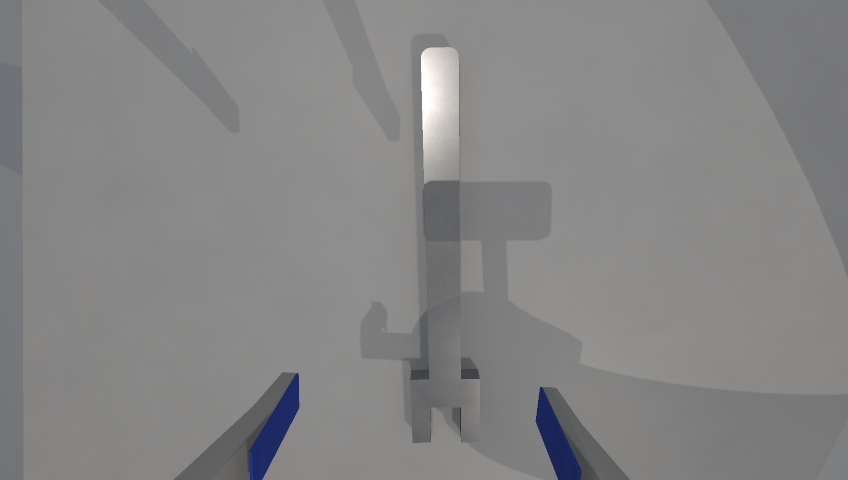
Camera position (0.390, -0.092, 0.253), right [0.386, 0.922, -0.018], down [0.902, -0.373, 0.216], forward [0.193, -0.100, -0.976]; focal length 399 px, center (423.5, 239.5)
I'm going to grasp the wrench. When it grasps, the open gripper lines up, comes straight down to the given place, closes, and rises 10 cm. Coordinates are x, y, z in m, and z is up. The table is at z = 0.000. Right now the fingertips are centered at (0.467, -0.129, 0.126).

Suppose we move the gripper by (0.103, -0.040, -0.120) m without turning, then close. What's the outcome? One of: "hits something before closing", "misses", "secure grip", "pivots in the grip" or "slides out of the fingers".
pivots in the grip
